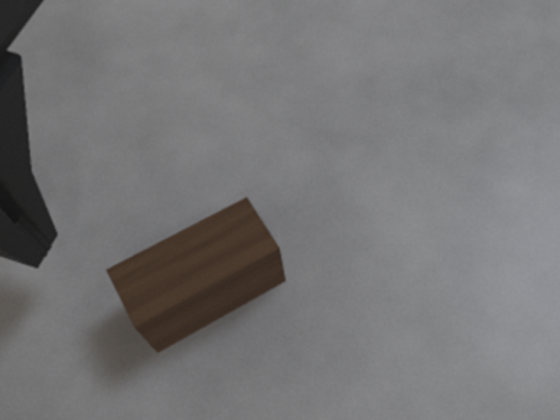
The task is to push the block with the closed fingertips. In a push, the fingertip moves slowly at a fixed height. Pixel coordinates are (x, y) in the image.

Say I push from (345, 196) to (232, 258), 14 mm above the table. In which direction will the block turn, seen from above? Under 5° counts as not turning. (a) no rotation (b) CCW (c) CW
a

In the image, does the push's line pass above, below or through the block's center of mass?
Through it

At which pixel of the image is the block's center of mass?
(201, 275)

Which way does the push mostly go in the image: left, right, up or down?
left
